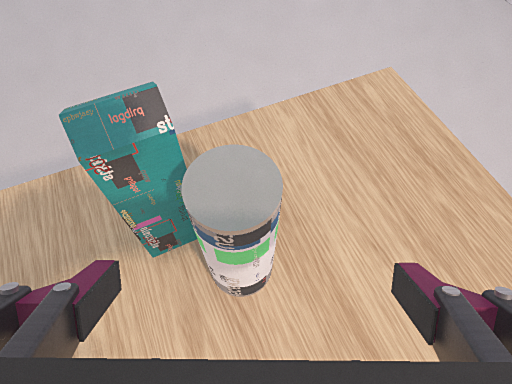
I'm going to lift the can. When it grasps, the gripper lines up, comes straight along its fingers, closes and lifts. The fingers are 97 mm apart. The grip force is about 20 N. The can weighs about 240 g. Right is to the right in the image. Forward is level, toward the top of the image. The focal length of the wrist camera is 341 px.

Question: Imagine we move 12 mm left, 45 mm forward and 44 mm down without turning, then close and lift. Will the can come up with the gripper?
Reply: Yes.

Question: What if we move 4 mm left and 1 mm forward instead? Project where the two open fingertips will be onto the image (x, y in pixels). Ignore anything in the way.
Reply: (110, 271) and (380, 273)

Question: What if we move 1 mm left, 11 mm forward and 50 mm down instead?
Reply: (156, 282) and (350, 284)

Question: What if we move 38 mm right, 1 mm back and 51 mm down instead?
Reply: (234, 308) and (434, 310)

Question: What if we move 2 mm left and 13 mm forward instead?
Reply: (121, 241) and (379, 244)

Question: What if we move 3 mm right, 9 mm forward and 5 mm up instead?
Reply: (130, 246) and (402, 249)

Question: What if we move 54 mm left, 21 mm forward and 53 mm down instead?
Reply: (59, 265) and (245, 267)

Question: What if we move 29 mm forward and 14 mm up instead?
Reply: (123, 185) and (389, 188)

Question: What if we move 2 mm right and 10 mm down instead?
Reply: (134, 282) and (387, 285)
